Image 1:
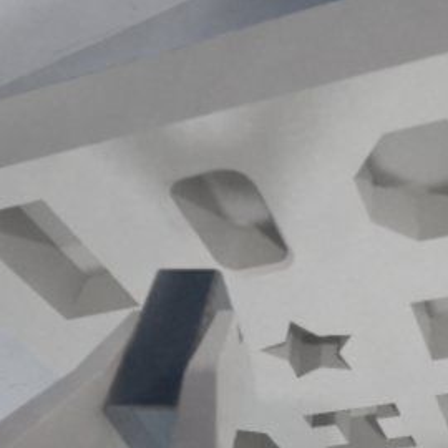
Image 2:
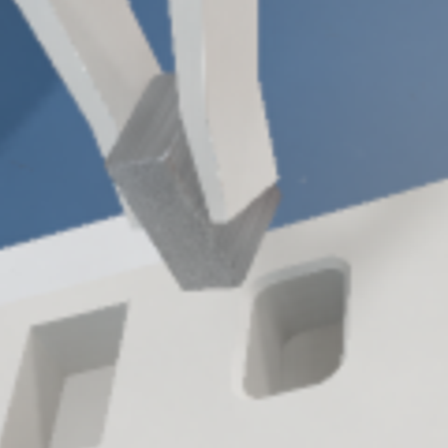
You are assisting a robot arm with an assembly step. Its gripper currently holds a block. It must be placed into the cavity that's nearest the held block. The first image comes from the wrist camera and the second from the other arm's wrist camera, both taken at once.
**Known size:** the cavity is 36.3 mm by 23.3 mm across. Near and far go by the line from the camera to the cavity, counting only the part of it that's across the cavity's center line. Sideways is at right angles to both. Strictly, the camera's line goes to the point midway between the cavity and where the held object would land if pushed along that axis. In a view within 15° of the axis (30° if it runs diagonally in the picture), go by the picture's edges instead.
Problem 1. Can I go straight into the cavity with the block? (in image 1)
No. Twist the block 15° counterclockwise, as seen from its rear end. Then slide it straight in.

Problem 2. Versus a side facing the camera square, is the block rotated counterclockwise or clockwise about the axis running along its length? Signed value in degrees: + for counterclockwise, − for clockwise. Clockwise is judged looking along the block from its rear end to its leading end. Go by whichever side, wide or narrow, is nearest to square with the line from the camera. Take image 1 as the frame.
23
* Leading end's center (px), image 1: (202, 305)
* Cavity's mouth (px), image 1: (230, 229)
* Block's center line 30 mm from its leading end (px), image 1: (169, 416)
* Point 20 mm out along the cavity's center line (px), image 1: (215, 281)
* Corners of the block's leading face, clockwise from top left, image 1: (158, 268), (219, 268), (241, 338), (188, 338)
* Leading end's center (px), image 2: (233, 242)
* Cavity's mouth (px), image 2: (291, 325)
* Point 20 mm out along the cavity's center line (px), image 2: (255, 263)
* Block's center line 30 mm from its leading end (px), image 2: (171, 137)
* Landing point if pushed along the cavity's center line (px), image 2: (284, 328)
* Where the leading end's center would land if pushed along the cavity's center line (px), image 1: (225, 231)
